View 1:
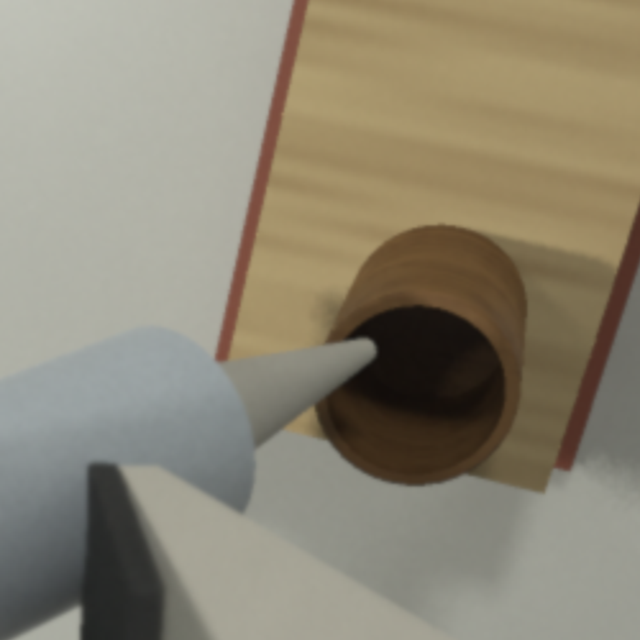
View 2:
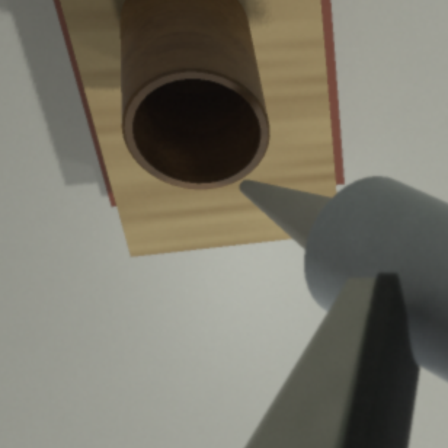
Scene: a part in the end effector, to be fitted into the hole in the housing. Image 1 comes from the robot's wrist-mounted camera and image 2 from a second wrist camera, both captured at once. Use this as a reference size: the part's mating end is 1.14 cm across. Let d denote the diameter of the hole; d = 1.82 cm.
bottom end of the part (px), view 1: (366, 349)
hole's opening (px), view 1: (414, 391)
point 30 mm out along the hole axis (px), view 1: (388, 489)
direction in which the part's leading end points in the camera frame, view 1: [0.75, -0.36, 0.56]
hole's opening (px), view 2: (198, 133)
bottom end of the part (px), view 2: (245, 186)
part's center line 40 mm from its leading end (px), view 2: (422, 277)
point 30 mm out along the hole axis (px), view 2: (211, 255)
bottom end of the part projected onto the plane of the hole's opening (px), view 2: (241, 159)
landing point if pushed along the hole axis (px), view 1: (373, 330)
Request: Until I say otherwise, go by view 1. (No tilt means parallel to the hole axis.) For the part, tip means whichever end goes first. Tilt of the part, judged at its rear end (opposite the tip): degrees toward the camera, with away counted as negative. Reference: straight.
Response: -13°
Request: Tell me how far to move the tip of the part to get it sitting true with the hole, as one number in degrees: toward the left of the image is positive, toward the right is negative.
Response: 29°
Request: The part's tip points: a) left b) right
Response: b
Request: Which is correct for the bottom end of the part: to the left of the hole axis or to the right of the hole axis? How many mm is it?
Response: left, 5.8 mm
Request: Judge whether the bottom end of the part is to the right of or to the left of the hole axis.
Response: left
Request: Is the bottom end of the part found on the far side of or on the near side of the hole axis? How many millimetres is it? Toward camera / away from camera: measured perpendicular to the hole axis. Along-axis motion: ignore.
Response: near side, 5.0 mm
